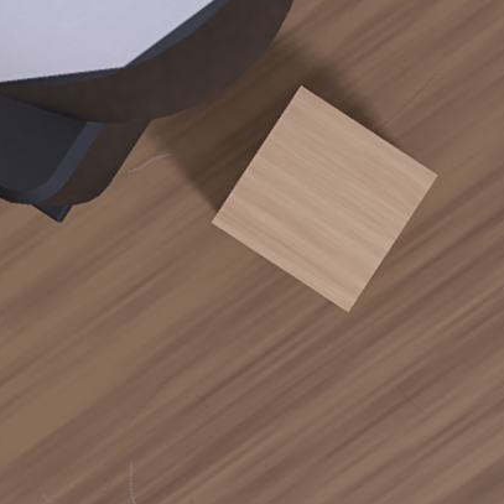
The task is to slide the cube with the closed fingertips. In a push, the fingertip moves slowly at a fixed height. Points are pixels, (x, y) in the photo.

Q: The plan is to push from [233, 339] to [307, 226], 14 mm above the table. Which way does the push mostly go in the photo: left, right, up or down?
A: up

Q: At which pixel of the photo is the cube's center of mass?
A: [324, 199]

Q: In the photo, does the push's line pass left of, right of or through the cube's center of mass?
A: Through it

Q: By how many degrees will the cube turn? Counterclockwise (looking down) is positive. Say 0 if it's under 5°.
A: 0
